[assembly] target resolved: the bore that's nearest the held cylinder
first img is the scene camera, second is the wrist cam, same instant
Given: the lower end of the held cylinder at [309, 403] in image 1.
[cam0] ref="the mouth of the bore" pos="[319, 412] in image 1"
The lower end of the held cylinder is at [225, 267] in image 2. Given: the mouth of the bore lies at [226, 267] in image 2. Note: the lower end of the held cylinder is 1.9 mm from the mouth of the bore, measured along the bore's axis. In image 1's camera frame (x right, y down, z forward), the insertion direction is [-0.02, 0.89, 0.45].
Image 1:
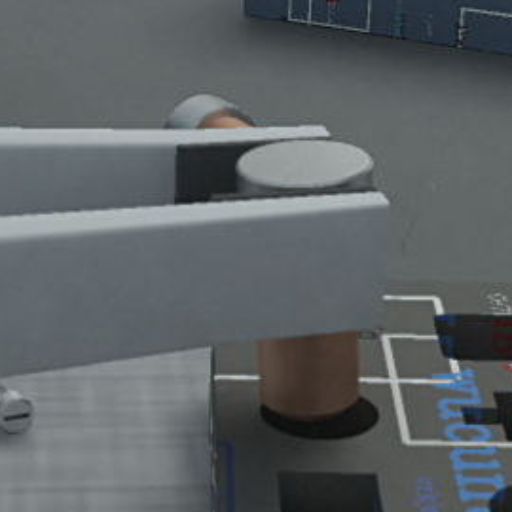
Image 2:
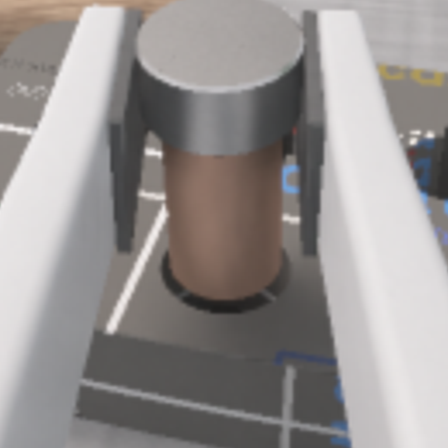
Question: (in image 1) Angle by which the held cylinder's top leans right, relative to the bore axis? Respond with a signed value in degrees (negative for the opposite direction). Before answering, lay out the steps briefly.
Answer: Tip at [309, 403]
30 mm back along its center line: [306, 242]
If it were straight, that would be at [318, 242]
The difference has a component of 12.2 px left
At about 6.01 px/mm, that's 12.2 / 6.01 = 2.0 mm
Its top leans asin(2.0 / 30) = 4° that way, so its tip points right
=> -4

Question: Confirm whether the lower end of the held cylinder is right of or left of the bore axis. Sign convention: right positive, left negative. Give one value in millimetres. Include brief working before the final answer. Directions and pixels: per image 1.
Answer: Tip at [309, 403], bore at [319, 412]
Gap along the axis ≈ 1.9 mm
Pushed straight in, it lands at [308, 413]
Its miss has a component of 10.7 px left
Scale that way ≈ 5.76 px/mm
Offset = 10.7 / 5.76 = 1.9 mm
=> -1.9

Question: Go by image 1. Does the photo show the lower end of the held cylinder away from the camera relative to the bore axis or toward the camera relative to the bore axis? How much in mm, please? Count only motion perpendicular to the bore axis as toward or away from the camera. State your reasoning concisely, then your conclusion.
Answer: Image 1: tip at [309, 403], bore at [319, 412]
Image 2: tip at [225, 267], bore at [226, 267]
Let g be the gap along the axis, d the offset away from image 1's camera, and s the offset to the right in image 1
s ≈ -1.9 mm
In image 1 it looks 1.4 mm out along the axis: 0.89 g + 0.45 d = 1.4
In image 2 it looks 0.0 mm across the axis (right is positive): -0.95 d + 0.32 s = 0.0
Solving: g = 1.9 mm, d = -0.6 mm
=> toward, 0.6 mm
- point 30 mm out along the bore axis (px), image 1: [328, 252]
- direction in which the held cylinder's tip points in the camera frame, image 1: [0.04, 0.90, 0.44]
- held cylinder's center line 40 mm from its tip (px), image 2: [220, 62]
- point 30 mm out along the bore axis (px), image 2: [227, 114]
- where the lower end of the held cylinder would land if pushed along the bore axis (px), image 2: [225, 276]
